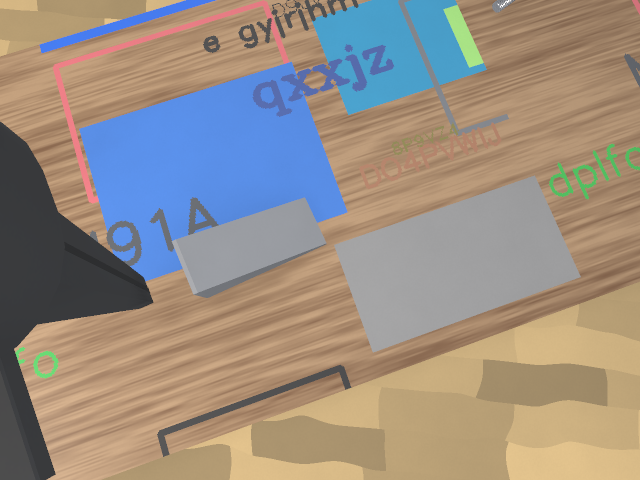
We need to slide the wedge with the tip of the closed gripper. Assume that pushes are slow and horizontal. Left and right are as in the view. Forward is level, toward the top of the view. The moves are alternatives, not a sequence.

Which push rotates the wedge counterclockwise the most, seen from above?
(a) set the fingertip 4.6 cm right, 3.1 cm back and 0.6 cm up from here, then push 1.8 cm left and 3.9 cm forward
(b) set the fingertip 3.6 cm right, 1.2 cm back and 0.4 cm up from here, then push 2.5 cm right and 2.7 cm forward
(b)
